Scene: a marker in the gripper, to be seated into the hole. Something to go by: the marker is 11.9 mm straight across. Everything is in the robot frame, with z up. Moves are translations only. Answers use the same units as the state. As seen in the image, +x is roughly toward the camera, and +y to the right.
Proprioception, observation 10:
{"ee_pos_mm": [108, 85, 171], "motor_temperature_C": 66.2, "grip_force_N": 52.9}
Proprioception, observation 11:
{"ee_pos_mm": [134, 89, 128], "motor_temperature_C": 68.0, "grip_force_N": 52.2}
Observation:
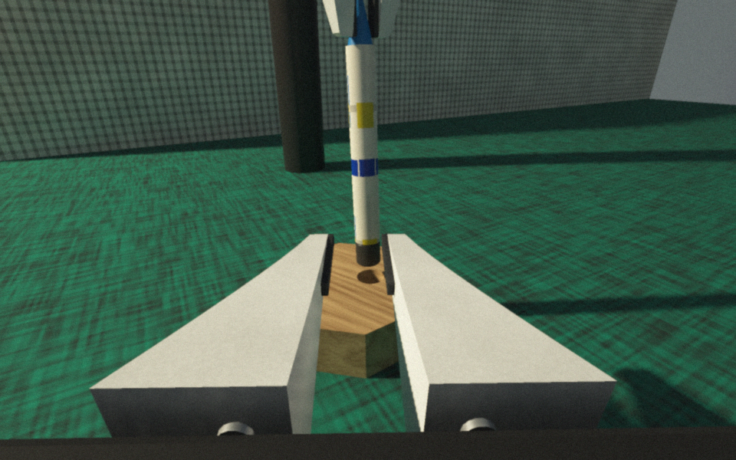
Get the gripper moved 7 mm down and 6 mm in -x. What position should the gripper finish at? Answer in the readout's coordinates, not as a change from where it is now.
[128, 89, 121]

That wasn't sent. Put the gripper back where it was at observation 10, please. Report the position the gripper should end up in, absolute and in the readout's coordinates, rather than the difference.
[108, 85, 171]

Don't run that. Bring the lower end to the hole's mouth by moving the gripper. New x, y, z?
[135, 90, 121]
